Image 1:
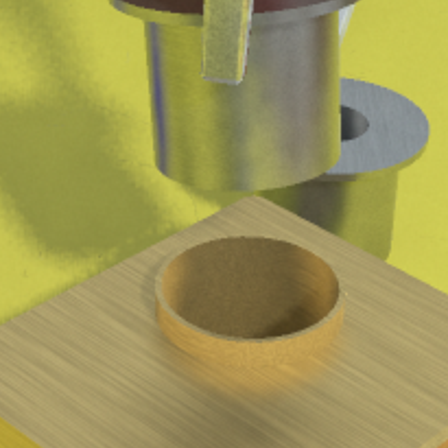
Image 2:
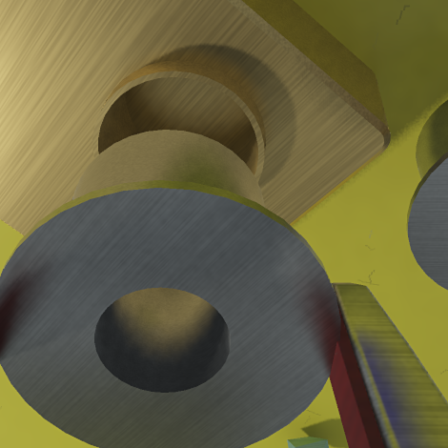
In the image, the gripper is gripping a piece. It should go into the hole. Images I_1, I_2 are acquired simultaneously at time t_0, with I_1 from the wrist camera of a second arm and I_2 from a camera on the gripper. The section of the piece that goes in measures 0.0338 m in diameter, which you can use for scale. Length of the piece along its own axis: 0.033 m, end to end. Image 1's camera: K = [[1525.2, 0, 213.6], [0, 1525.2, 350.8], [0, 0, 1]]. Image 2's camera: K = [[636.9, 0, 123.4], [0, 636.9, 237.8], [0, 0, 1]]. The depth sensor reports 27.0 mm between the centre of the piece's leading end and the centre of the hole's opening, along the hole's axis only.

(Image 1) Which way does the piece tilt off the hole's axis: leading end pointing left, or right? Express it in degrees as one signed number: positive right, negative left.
5

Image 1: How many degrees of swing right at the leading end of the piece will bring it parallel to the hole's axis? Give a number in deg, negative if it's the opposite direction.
-5

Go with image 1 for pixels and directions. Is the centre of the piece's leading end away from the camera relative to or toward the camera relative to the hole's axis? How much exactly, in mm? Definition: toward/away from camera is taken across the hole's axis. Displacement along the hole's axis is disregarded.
3 mm away

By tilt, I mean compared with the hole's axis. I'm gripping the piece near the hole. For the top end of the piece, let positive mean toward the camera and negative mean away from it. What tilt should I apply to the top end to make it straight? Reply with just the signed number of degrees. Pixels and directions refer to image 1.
8

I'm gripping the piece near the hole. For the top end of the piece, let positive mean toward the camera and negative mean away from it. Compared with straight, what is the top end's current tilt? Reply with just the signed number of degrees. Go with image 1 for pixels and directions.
-8
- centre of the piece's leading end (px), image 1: (247, 154)
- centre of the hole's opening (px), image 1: (250, 285)
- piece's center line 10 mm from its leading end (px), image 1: (244, 102)
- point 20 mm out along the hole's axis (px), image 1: (254, 195)
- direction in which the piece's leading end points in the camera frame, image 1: [0.05, 0.87, 0.48]
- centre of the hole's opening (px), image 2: (176, 154)
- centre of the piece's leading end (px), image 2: (167, 220)
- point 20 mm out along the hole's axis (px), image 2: (160, 205)
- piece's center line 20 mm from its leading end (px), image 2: (164, 286)
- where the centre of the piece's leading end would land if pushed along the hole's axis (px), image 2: (187, 147)
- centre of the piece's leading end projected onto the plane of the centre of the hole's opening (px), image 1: (242, 277)

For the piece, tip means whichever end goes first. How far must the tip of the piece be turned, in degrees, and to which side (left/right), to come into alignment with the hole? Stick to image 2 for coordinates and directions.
6 degrees, right

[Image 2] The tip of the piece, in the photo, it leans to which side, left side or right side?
left
